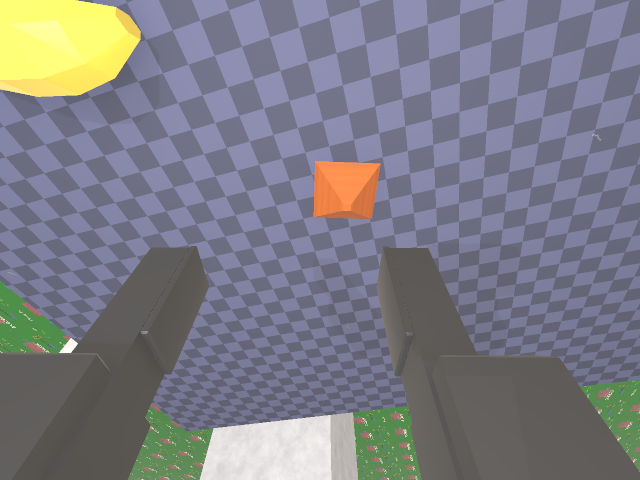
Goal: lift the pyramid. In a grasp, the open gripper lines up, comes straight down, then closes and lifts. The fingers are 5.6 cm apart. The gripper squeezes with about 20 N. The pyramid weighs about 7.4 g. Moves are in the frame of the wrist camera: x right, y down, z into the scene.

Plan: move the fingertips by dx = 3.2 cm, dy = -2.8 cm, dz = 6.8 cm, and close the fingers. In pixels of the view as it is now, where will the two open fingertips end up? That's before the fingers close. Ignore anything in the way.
(310, 204) and (413, 204)

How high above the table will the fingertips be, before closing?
1.1 cm

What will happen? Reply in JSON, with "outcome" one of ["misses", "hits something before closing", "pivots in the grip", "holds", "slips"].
{"outcome": "slips"}

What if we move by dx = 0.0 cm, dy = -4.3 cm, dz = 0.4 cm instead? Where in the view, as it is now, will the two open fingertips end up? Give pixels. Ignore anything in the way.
(208, 136) and (377, 136)

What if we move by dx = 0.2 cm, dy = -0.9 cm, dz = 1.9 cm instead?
(227, 237) and (374, 238)

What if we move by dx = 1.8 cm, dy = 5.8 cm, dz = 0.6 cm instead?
(262, 436) and (427, 438)
